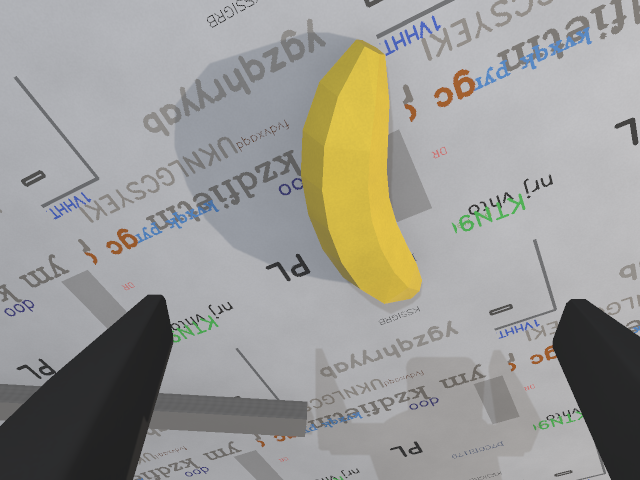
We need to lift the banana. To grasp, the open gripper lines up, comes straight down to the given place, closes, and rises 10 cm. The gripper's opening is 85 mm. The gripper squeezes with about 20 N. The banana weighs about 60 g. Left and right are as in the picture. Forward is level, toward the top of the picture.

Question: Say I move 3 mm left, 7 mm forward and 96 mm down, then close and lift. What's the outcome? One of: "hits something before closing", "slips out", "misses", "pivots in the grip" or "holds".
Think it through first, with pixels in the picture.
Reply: Open fingertips: [226, 128] and [453, 130]
Their height above the table: 11 mm
Way in: clear.
The fingers overlap it by 17 mm from their tips.
Width at the pads: 31 mm
Once gripped, the pads press on it head-on.
Weight: about 60 g
Center of mass: [358, 202], 30 mm horizontally from the middle of where it's gripped
The pads can hold that.
Answer: holds
